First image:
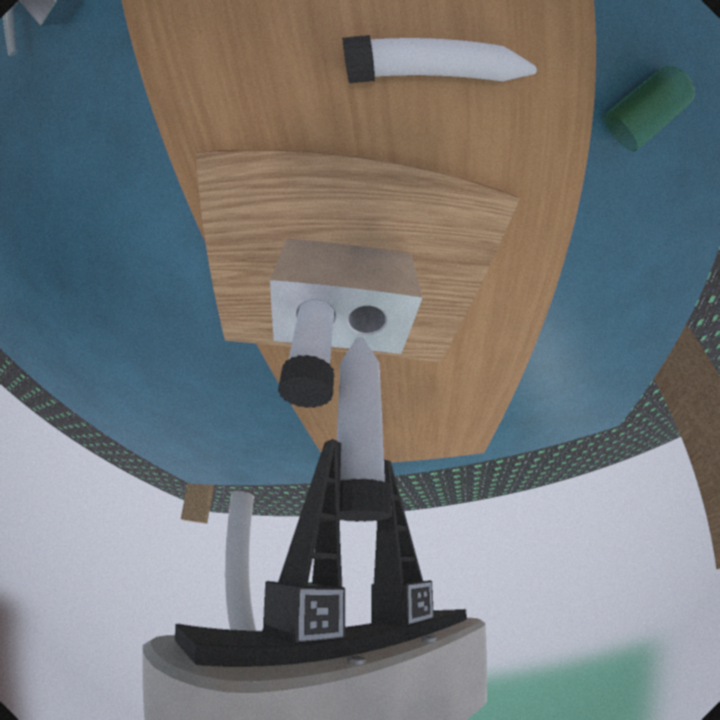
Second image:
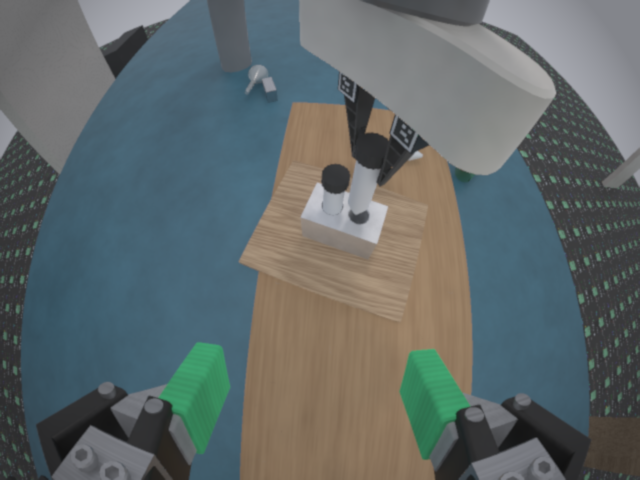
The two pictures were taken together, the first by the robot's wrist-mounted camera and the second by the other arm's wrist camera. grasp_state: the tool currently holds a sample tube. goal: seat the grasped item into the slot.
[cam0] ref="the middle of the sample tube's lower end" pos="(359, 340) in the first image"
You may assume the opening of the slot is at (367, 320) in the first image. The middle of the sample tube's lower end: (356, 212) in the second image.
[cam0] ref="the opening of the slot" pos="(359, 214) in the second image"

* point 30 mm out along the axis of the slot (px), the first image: (368, 365)
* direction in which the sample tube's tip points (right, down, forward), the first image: [0.00, -0.77, 0.64]
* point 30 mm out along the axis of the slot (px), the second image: (364, 197)
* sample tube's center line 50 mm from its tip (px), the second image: (365, 179)
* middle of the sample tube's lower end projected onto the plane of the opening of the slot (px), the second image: (354, 217)
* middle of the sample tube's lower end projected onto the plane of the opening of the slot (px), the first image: (359, 326)
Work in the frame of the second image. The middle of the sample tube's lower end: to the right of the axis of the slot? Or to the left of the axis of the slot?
left
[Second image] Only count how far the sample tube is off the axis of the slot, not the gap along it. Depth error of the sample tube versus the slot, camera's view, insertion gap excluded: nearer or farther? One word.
nearer
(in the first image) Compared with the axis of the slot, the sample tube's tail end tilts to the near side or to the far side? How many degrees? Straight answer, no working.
0.0°
